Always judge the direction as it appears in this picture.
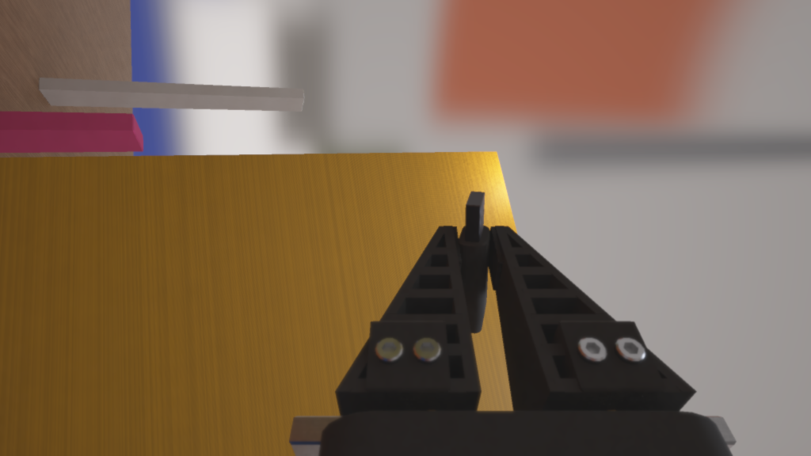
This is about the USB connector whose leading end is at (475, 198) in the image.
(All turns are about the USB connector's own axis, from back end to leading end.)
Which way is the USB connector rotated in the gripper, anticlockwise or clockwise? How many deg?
Clockwise, 15°
